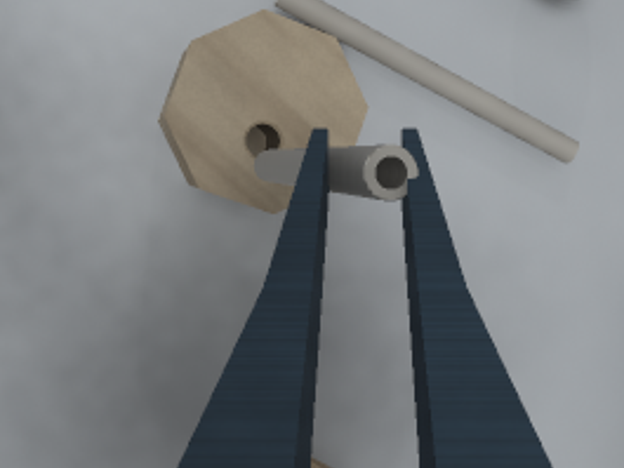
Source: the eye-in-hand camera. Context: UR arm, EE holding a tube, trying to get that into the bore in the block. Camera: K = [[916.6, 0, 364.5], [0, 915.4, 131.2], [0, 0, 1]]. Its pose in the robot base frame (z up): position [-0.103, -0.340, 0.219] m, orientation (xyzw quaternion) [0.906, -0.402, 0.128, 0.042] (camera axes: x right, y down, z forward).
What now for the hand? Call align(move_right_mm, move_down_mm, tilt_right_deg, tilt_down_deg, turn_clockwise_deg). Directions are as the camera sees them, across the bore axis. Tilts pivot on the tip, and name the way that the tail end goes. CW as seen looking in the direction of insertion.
align(-0.7, -5.2, 0, 0, 0)

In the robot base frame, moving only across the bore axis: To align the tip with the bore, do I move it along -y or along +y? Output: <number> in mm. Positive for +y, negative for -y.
4

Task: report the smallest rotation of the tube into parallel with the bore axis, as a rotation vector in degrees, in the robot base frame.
[0, 0, 0]

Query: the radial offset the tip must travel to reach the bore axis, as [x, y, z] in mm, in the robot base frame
[3.4, 4.0, 0.0]

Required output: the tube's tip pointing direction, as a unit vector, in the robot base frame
[0.00, 0.00, -1.00]
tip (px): (269, 165)
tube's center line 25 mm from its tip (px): (292, 167)
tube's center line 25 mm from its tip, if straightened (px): (292, 167)
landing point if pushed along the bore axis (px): (266, 165)
